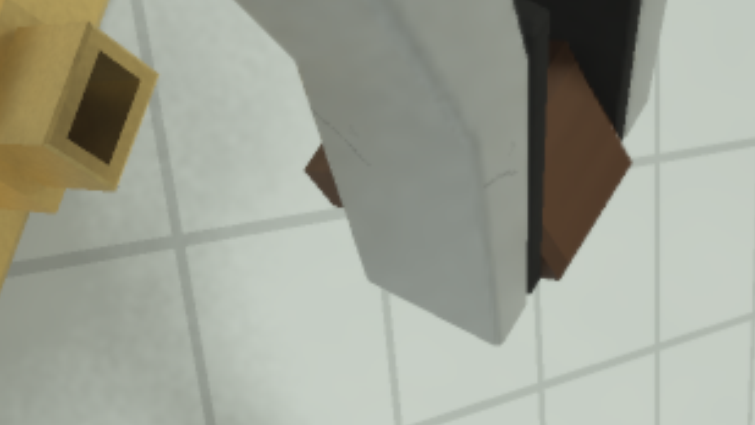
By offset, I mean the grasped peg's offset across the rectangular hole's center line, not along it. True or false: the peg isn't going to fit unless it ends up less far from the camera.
True

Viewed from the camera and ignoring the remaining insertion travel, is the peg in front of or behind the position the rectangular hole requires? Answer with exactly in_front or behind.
behind

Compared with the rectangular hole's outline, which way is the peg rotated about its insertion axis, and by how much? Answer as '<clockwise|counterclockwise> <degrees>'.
clockwise 13

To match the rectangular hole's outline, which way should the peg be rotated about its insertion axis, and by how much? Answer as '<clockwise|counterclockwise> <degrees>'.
counterclockwise 13

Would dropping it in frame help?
No

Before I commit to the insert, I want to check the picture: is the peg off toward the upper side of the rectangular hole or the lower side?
It's off toward the lower side in the picture.

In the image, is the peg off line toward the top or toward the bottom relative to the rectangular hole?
Toward the bottom
